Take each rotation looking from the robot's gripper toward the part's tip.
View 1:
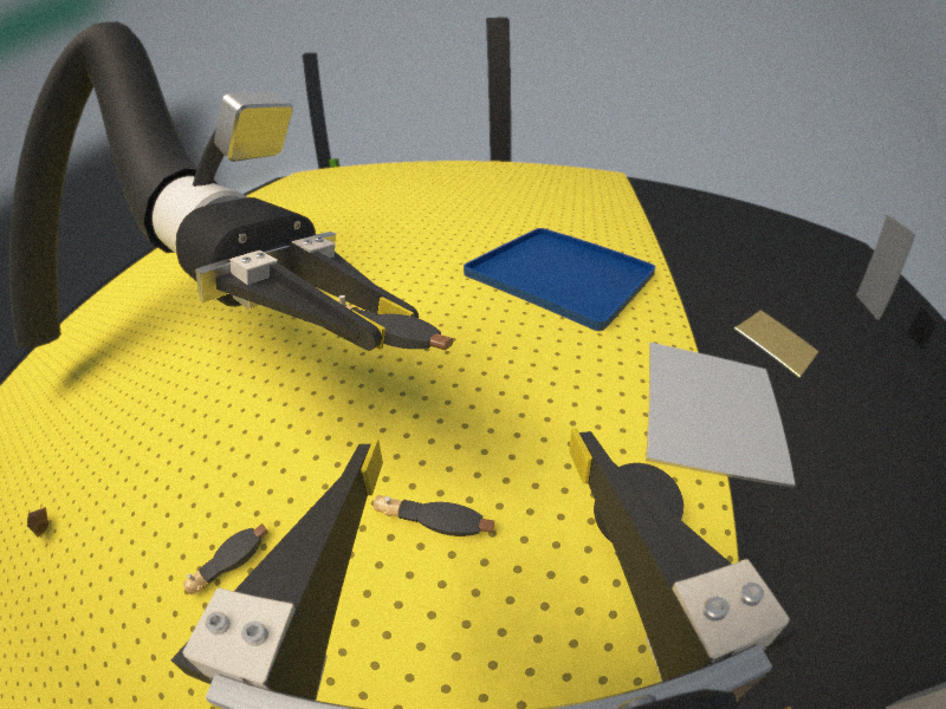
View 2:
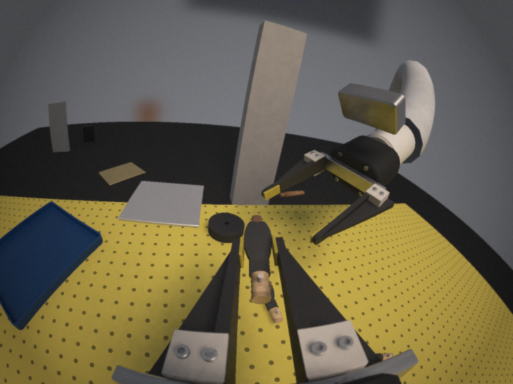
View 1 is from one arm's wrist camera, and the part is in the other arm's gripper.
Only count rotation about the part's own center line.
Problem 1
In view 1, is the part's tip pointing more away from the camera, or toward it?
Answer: Toward
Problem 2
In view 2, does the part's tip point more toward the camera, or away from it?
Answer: Away
